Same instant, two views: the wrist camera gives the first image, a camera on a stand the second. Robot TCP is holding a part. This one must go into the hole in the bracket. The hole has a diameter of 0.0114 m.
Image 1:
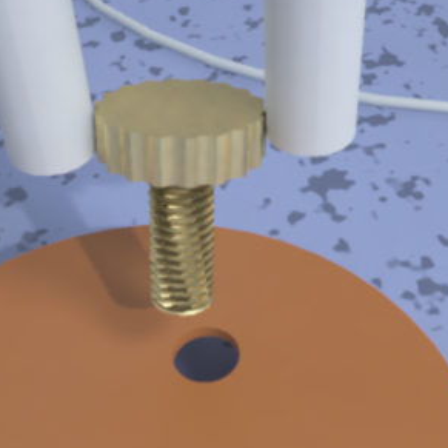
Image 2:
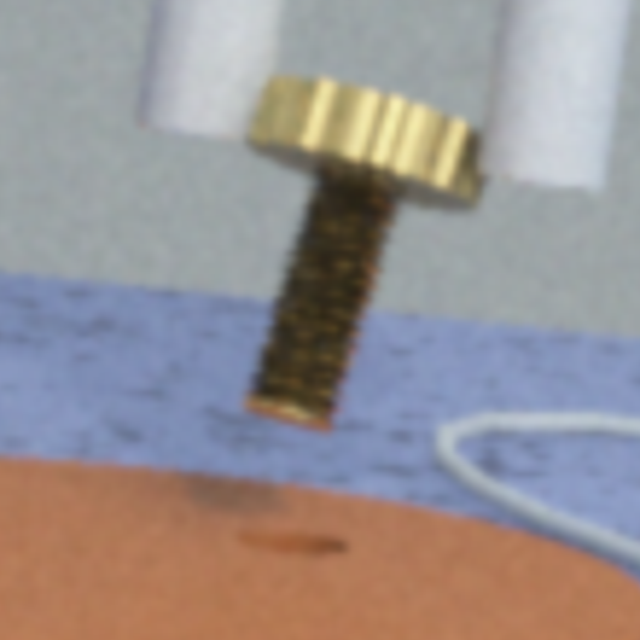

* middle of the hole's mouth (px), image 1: x=206, y=354
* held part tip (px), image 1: x=182, y=300
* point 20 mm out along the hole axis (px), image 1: x=197, y=276
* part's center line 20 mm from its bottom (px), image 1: x=181, y=185
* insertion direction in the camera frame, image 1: [0.05, 0.64, 0.77]
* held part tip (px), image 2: x=286, y=419
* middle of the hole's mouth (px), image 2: x=292, y=542
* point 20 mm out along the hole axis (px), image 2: x=316, y=341
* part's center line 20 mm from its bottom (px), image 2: x=346, y=226
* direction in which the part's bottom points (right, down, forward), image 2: [-0.24, 0.93, -0.29]
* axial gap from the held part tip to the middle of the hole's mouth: 11.5 mm
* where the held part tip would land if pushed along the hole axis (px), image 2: x=272, y=534
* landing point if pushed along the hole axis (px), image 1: x=187, y=343
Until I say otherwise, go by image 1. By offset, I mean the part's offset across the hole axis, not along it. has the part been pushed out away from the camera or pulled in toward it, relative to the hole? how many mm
pushed out away from the camera, 2.7 mm
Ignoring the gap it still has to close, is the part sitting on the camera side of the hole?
No
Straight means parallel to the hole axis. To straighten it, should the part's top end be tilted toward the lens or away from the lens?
Toward the lens, 17 degrees.
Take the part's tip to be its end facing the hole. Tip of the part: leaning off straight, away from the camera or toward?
Toward
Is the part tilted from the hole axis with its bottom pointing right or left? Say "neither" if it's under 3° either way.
left
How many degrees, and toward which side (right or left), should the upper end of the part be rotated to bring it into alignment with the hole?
6° to the left
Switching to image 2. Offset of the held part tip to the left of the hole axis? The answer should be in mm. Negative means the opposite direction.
2.0
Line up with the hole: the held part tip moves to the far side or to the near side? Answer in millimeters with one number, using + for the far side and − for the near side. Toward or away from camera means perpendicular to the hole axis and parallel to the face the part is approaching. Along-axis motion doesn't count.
-3.4
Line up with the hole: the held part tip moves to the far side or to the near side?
near side
